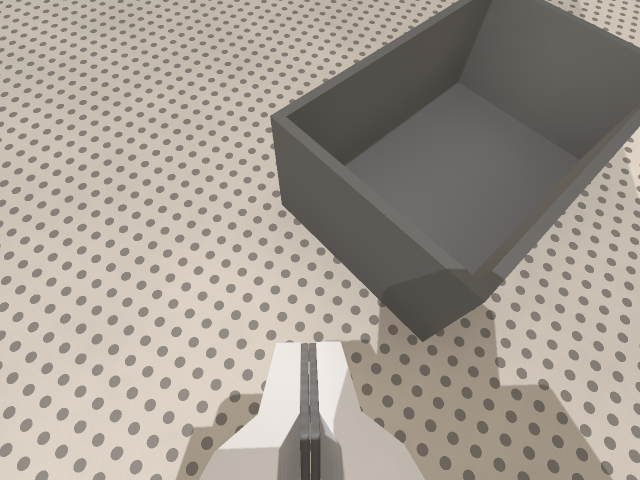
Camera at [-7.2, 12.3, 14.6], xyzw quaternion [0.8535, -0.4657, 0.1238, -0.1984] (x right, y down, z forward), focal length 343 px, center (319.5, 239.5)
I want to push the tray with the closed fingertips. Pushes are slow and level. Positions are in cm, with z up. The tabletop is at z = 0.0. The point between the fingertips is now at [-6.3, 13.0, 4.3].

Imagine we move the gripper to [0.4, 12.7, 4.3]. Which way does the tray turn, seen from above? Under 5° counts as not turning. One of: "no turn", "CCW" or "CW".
no turn

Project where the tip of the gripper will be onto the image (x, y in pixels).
[417, 209]

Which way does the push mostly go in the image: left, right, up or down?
up

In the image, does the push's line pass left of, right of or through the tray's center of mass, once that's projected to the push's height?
Through it
